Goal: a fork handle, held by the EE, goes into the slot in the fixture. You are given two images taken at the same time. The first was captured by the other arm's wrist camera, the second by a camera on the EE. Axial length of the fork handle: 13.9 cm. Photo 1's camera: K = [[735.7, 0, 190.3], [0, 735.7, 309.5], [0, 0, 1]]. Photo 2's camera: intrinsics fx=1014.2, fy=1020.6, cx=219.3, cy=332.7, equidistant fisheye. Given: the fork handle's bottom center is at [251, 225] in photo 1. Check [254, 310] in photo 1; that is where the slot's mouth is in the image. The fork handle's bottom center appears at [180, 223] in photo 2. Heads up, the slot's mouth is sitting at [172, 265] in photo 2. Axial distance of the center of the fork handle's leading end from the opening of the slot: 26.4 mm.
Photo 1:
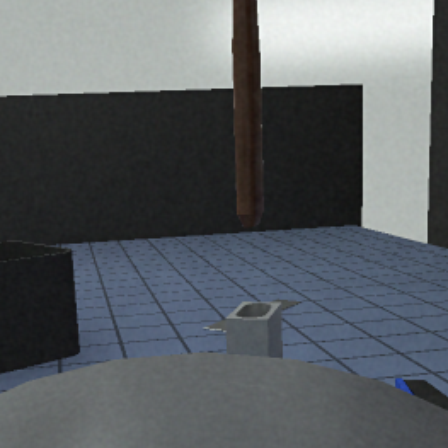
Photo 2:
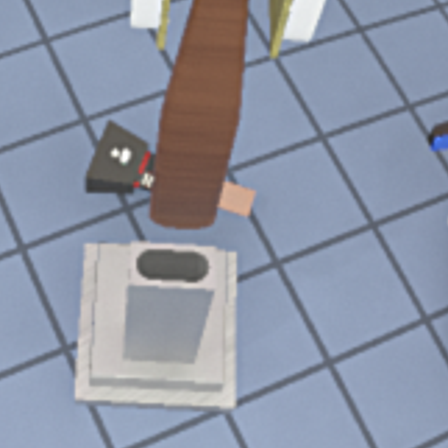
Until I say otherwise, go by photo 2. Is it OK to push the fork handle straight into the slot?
Yes. It's lined up and straight, so guide it straight in.
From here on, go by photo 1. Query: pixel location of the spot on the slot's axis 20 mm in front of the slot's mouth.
[253, 246]
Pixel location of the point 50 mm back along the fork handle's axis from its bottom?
[246, 52]
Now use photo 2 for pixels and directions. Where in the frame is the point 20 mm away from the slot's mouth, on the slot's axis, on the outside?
[178, 233]
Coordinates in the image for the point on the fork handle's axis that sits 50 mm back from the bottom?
[200, 113]
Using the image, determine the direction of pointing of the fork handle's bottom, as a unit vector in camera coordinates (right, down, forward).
[-0.11, 0.35, 0.93]
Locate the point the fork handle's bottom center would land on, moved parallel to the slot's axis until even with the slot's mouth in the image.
[173, 266]
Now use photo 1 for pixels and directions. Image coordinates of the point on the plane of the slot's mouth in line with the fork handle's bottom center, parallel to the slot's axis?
[253, 310]
